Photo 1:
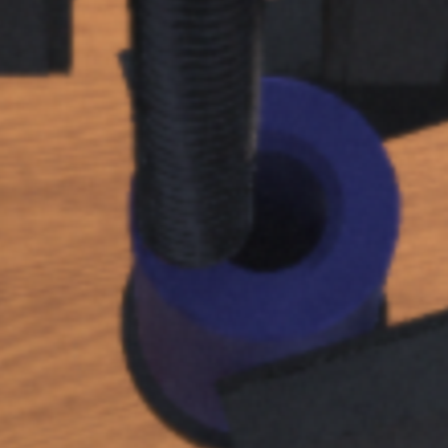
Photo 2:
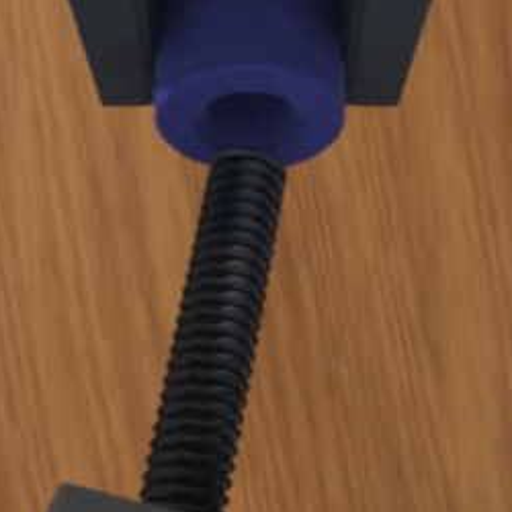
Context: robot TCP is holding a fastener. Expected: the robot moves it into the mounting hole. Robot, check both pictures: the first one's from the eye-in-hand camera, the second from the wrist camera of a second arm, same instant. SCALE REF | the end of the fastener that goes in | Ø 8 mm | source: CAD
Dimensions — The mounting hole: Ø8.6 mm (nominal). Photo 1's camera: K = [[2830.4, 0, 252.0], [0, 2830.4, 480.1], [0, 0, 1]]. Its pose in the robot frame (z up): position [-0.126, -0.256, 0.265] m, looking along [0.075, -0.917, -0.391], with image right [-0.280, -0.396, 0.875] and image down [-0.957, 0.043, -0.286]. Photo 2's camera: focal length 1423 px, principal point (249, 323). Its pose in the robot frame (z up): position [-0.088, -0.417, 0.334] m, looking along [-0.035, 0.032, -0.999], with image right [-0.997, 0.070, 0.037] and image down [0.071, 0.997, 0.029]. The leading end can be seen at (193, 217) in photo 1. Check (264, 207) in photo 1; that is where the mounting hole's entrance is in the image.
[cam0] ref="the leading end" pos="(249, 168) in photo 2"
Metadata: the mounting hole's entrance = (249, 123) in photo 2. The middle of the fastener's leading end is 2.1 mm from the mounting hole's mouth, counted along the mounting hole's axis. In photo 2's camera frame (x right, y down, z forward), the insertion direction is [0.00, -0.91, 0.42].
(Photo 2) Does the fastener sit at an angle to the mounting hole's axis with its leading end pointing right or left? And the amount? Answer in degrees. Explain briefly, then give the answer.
Leading end at (249, 168)
30 mm back along its center line: (194, 445)
If it were straight, that would be at (249, 456)
The difference has a component of 54.3 px left
At about 11.2 px/mm, that's 54.3 / 11.2 = 4.8 mm
Its rear end leans asin(4.8 / 30) = 9° that way, so its leading end points right
So: 9° right
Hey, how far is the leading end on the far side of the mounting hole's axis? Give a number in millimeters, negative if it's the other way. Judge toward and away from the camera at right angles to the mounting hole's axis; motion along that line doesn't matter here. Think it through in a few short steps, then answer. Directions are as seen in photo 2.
Photo 2: leading end at (249, 168), mounting hole at (249, 123)
Photo 1: leading end at (193, 217), mounting hole at (264, 207)
Let g be the gap along the axis, d the offset away from photo 2's camera, and s the offset to the right in photo 2
s ≈ -0.1 mm
In photo 2 it looks 4.4 mm out along the axis: 0.84 g + 0.55 d = 4.4
In photo 1 it looks -4.6 mm across the axis (right is positive): -0.93 d + 0.36 s = -4.6
Solving: g = 2.0 mm, d = 4.9 mm
So: 4.9
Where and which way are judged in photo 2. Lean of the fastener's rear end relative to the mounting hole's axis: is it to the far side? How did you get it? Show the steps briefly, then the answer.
If it were straight, the fastener would be seen about 59° from end-on
It's seen about 56° from end-on
Its rear end leans 59 - 56 = 3° to the near side, so its leading end points to the far side
So: no
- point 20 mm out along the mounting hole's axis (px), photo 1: (272, 120)
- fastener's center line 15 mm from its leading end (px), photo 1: (195, 115)
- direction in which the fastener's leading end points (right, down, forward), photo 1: [-0.02, 0.33, 0.94]
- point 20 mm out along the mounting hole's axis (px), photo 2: (249, 311)
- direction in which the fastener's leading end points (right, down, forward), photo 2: [0.16, -0.87, 0.47]
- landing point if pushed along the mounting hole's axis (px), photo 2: (249, 150)
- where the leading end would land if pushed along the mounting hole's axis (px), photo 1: (193, 225)
